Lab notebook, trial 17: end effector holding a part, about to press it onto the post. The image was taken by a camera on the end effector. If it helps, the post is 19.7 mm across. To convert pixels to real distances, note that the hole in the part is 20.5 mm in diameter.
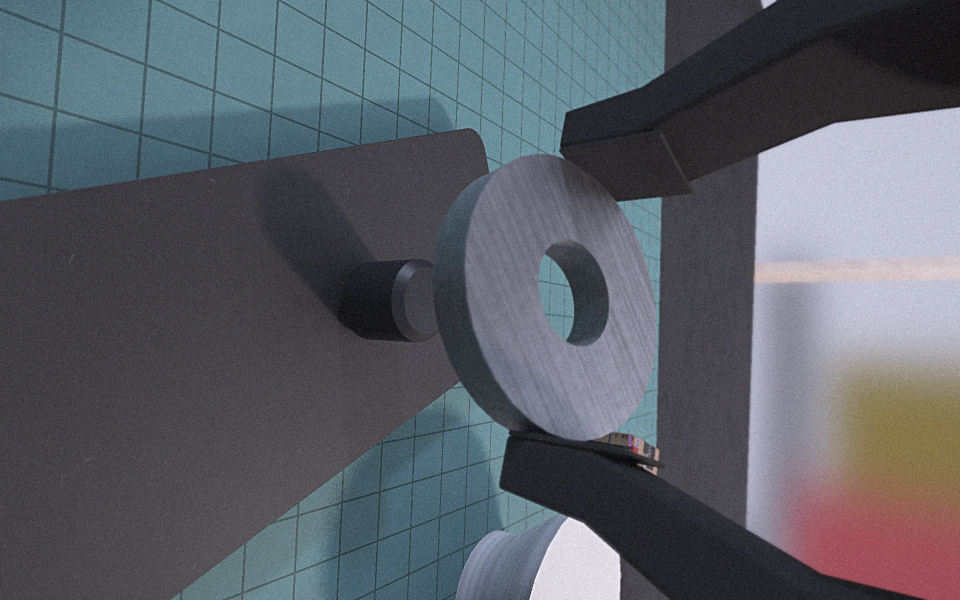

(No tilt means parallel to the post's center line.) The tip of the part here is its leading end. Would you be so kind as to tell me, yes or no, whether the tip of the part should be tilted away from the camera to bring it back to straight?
No
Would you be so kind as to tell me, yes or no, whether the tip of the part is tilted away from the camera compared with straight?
Yes
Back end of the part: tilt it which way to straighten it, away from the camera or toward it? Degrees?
Away from the camera, 12°
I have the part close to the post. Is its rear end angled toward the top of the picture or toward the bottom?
Top
